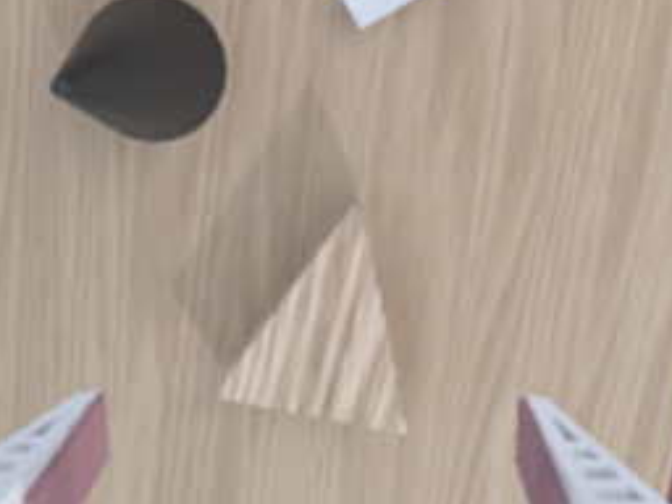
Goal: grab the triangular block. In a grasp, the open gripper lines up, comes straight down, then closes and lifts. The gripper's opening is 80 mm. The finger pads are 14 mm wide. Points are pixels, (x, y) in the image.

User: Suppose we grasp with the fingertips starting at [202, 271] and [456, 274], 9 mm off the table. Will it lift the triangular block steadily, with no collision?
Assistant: Yes.
